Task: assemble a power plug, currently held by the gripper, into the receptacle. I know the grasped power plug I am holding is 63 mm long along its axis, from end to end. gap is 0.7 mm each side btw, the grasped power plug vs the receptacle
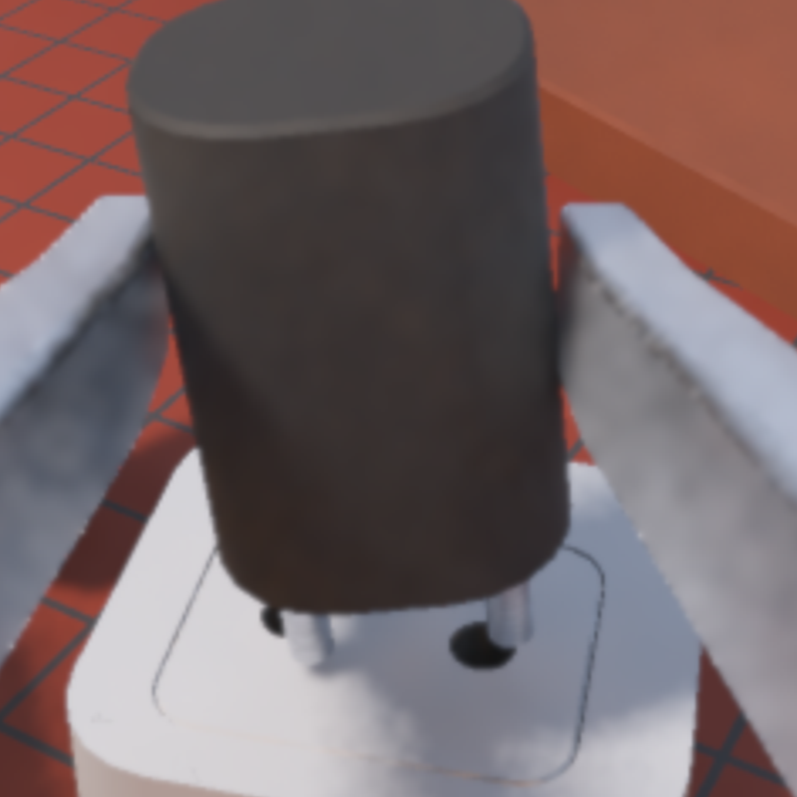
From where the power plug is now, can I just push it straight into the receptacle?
Not yet. Tilt the power plug's top 6.1° right, pivoting on its tip. Turn it 13.1° clockwise, as seen from its top. Shift the power plug 2.4 mm left and 4.7 mm farther from the camera. Then push it straight in.

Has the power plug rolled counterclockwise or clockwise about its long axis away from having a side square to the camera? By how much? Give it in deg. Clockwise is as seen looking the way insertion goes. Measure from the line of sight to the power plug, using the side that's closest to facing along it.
clockwise, 4.5°

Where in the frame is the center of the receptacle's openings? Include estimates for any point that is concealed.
(386, 630)

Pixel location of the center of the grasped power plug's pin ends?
(411, 642)

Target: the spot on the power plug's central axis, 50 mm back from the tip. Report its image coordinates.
(348, 187)

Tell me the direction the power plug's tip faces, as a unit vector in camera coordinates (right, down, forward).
[0.12, 0.88, 0.46]

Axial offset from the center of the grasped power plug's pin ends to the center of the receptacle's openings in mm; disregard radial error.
2.9 mm

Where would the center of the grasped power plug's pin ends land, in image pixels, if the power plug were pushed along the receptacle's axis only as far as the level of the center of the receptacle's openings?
(411, 665)
